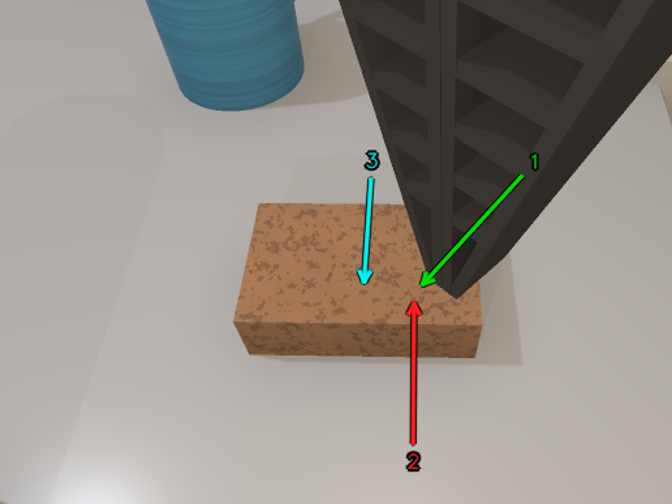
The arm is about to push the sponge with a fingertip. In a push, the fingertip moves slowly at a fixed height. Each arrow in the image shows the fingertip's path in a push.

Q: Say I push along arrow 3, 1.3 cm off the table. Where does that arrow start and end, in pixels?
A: From (371, 179) to (364, 281)

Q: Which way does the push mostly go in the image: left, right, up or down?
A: down

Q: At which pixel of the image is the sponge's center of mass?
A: (363, 278)

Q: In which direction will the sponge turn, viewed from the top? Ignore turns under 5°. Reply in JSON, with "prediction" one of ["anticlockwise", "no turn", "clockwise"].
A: {"prediction": "no turn"}
